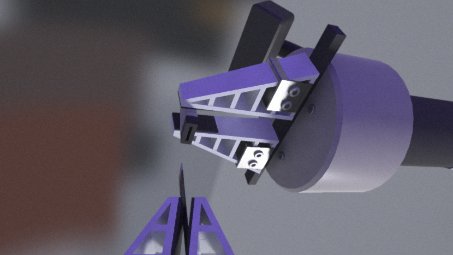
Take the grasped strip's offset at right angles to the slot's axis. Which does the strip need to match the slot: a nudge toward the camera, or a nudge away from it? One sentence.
It needs a nudge toward the camera.

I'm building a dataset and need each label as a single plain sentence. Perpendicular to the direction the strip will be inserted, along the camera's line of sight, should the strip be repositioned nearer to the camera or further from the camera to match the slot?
It should be repositioned nearer to the camera.

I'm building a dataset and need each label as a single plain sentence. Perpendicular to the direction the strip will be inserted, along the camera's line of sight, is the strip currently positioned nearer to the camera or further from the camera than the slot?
It is positioned further from the camera.

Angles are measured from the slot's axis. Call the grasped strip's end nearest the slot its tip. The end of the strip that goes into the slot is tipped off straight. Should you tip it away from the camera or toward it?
toward

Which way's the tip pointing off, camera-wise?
Away from the camera.

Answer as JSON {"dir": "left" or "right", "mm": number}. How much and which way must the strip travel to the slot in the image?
{"dir": "right", "mm": 3.8}

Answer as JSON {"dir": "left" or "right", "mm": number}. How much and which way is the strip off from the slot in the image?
{"dir": "left", "mm": 3.8}

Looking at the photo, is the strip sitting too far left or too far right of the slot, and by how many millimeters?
Too far left, 3.8 mm

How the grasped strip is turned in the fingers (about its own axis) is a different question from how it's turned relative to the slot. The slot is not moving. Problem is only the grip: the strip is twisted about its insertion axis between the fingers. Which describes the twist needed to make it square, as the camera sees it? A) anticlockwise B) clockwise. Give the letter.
A

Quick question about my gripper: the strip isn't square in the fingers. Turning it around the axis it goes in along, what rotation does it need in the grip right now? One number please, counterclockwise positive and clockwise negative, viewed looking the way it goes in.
11°

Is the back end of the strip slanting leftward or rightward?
It slants rightward.

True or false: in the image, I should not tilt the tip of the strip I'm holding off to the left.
True
